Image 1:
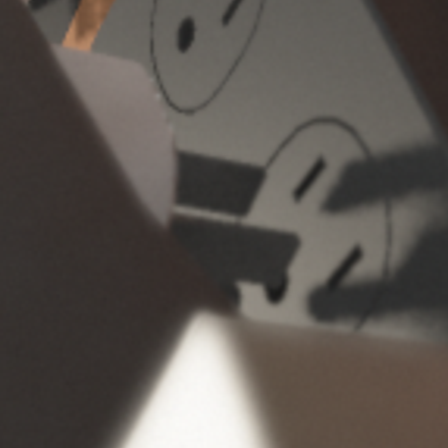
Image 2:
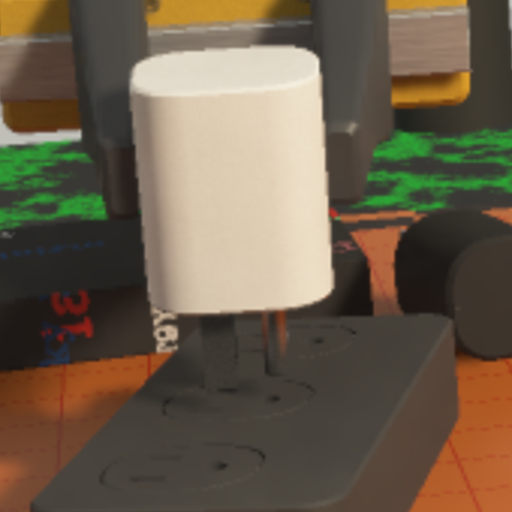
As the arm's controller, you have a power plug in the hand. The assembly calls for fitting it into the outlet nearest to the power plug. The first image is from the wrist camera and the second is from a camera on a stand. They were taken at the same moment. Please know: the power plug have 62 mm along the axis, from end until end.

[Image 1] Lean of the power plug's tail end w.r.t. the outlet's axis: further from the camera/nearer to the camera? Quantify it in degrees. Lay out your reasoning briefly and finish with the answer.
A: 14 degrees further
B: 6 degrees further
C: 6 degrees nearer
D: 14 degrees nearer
Leading end at x=254, y=262
10 mm back along its center line: x=174, y=249
If it were straight, that would be at x=178, y=253
The difference has a component of 5.2 px further from the camera
At about 4.59 px/mm, that's 5.2 / 4.59 = 1.1 mm
Its tail end leans asin(1.1 / 10) = 6° that way, so its leading end points nearer to the camera
Final answer: B
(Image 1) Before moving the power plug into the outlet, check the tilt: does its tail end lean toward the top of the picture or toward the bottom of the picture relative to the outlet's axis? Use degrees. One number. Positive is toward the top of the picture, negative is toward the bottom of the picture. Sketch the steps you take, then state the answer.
Leading end at x=254, y=262
10 mm back along its center line: x=174, y=249
If it were straight, that would be at x=178, y=253
The difference has a component of 4.1 px toward the top of the picture
At about 9.23 px/mm, that's 4.1 / 9.23 = 0.4 mm
Its tail end leans asin(0.4 / 10) = 2° that way, so its leading end points toward the bottom of the picture
Final answer: 2
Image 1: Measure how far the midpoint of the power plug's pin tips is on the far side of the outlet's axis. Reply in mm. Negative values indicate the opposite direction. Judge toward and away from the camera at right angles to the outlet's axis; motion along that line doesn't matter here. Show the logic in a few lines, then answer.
Image 1: leading end at x=254, y=262, outlet at x=302, y=251
Image 2: leading end at x=247, y=375, outlet at x=237, y=400
Let g be the gap along the axis, d the offset away from image 1's camera, and s the offset downward in image 1
s ≈ 1.7 mm
In image 1 it looks 5.2 mm out along the axis: 0.81 g + 0.59 d = 5.2
In image 2 it looks 4.7 mm out along the axis: 0.96 g - 0.23 d + 0.15 s = 4.7
Solving: g = 5.1 mm, d = 1.8 mm
Final answer: 1.8
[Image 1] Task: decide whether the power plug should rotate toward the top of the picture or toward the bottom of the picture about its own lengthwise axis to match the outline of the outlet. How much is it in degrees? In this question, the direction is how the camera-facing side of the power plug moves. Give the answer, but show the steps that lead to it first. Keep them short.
Across its leading end, its midline runs from x=226, y=317 to x=284, y=203
Matched to the outlet, that would run from x=223, y=305 to x=288, y=214
So it's rolled about 13° toward the top of the picture
Final answer: Down, 13 degrees
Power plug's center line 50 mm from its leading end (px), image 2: x=229, y=131
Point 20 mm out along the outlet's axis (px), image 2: x=227, y=302
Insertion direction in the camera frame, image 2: [0.09, 0.95, 0.30]
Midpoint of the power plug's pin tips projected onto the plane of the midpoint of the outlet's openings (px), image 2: x=250, y=399
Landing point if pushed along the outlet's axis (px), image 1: x=291, y=266
